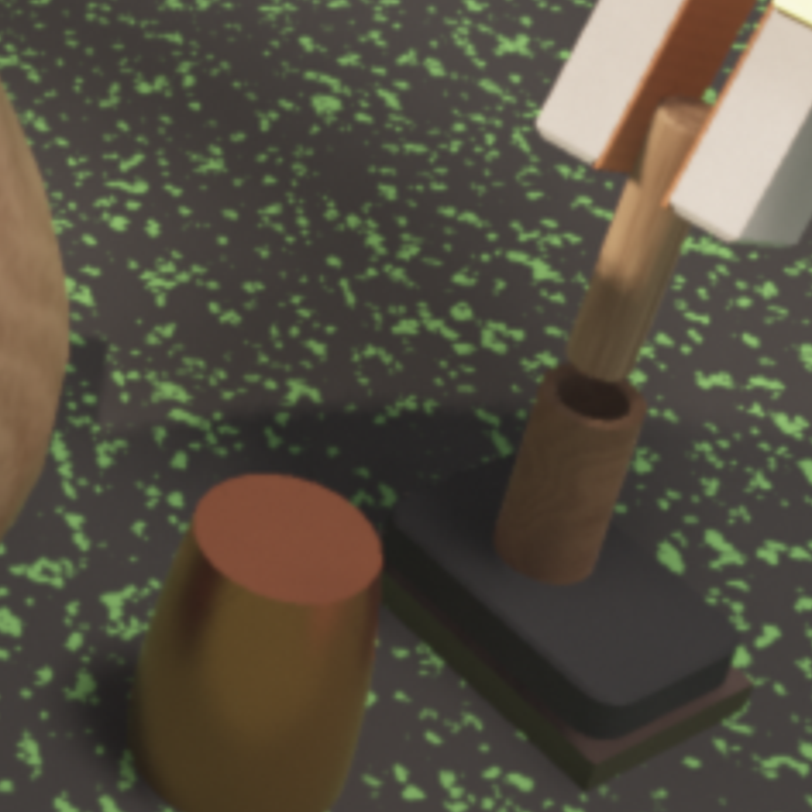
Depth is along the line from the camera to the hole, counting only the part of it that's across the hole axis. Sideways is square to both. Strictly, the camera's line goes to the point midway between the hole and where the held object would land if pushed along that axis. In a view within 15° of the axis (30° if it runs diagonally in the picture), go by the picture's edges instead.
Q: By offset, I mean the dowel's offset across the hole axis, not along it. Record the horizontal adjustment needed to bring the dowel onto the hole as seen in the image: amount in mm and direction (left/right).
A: 0.9 mm right
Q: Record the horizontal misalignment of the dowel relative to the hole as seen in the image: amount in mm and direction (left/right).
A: 0.9 mm left
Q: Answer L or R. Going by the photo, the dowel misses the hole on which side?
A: L
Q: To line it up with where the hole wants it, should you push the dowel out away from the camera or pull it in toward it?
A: Pull in
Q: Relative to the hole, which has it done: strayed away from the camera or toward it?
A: away
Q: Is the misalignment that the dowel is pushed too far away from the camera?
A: Yes
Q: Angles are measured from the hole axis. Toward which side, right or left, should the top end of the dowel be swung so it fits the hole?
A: left
